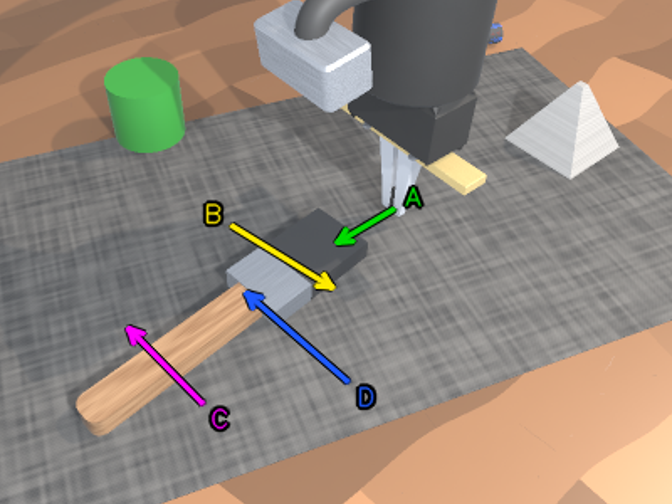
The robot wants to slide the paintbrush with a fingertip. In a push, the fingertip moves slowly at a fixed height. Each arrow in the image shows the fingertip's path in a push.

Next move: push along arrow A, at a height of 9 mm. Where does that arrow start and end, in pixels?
From (393, 209) to (338, 242)

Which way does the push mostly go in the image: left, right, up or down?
left

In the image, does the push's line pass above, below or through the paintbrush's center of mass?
Through it

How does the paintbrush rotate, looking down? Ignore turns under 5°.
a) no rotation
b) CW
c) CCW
a
